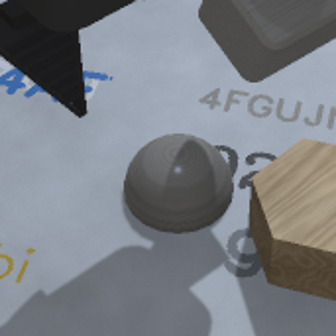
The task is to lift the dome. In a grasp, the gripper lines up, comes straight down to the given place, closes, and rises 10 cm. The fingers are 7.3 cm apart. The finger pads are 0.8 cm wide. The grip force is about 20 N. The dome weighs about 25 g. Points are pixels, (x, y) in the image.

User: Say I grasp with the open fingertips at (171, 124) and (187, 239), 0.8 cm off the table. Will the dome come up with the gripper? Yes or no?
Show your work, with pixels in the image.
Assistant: Way in: clear.
The fingers overlap it by 2.0 cm from their tips.
Width at the pads: 5.1 cm
Once gripped, the pads press on it about 15° from head-on.
Weight: about 25 g
Center of mass: (178, 175), 0.0 cm horizontally from the middle of where it's gripped
The pads can hold that.
Answer: Yes
